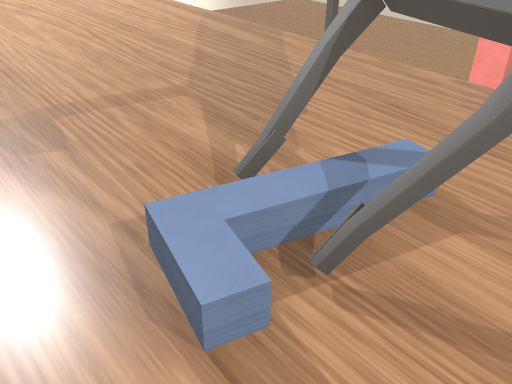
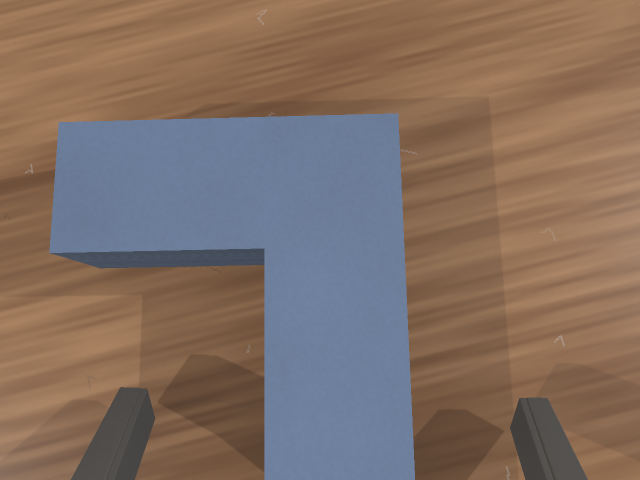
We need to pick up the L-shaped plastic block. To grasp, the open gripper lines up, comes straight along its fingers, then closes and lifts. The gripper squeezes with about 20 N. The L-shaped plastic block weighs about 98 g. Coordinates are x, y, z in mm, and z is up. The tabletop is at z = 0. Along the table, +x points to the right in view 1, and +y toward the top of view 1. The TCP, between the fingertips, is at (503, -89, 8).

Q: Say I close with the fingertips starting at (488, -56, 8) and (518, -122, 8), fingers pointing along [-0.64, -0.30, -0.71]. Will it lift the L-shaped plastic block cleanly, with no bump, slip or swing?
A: Yes
